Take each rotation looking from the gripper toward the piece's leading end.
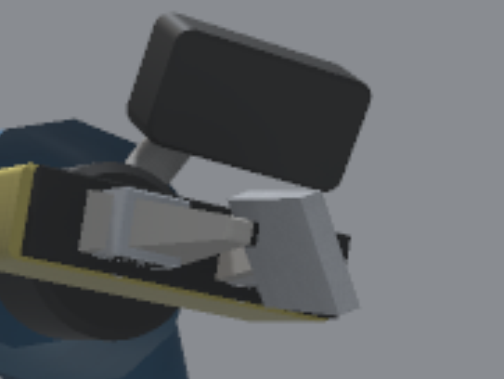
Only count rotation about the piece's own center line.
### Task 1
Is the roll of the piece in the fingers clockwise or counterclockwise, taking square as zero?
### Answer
Clockwise
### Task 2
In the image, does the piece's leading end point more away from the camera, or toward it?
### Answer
Toward
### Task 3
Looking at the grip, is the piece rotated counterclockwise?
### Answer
No
